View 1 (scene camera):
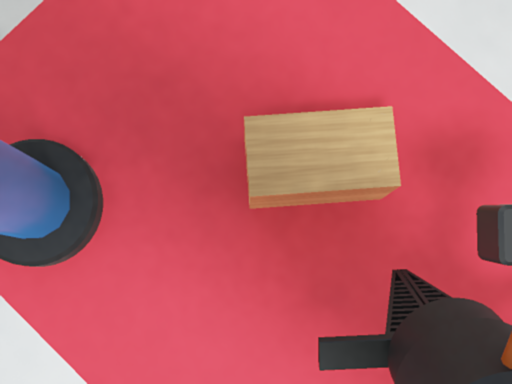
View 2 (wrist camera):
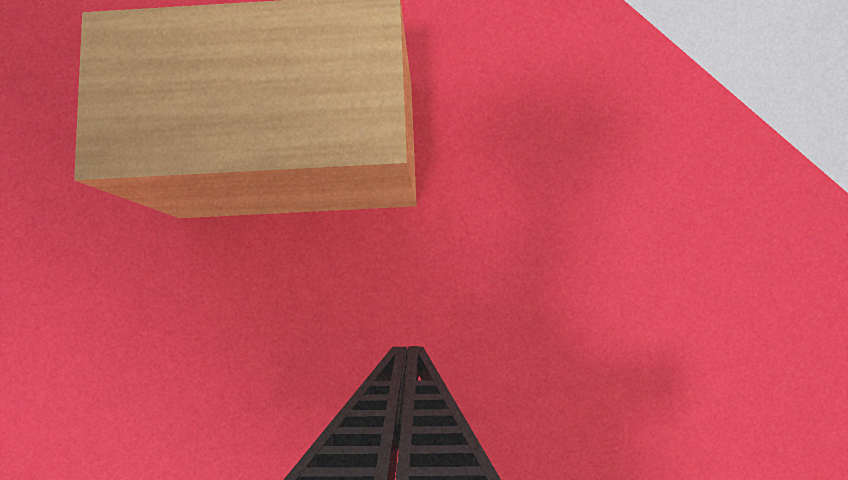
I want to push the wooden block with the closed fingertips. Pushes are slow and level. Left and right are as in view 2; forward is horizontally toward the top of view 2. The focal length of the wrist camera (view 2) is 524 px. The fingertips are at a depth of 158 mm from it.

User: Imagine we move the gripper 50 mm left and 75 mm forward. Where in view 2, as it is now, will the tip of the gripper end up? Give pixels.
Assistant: (255, 120)

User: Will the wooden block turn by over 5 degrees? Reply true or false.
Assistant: false

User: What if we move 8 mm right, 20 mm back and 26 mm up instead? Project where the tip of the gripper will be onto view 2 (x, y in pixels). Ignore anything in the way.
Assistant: (433, 450)

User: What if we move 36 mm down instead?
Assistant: (414, 348)
